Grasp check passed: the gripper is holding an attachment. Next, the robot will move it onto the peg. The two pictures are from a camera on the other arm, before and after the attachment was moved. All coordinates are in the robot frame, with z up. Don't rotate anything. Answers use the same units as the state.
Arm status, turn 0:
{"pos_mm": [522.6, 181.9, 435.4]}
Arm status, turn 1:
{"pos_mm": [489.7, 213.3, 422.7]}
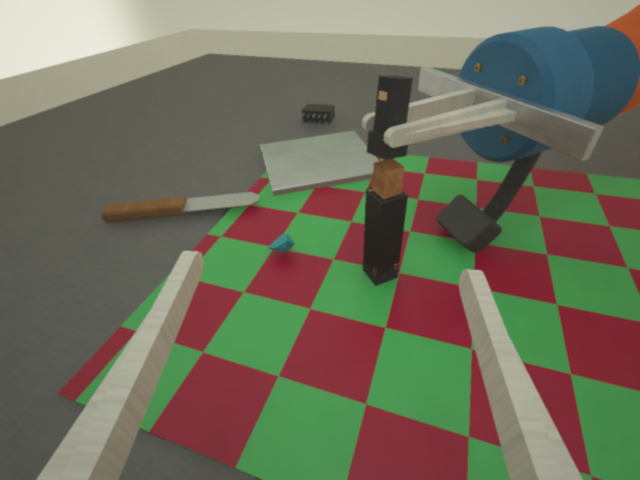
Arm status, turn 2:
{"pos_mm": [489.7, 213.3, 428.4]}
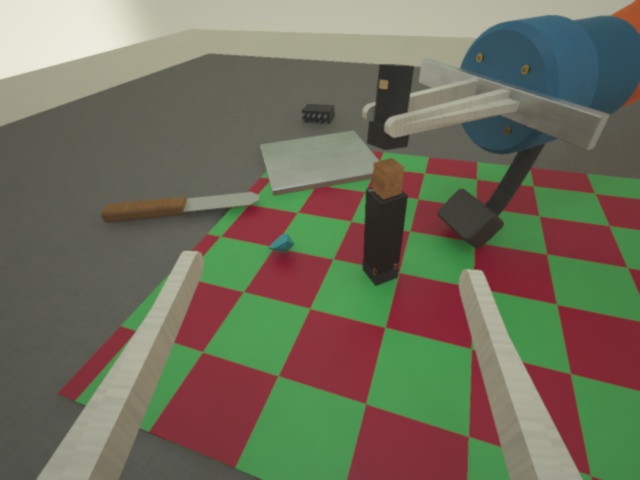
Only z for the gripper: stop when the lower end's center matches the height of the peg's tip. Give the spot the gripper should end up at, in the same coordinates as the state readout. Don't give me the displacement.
[489.7, 213.3, 417.8]

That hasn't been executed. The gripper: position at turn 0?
[522.6, 181.9, 435.4]
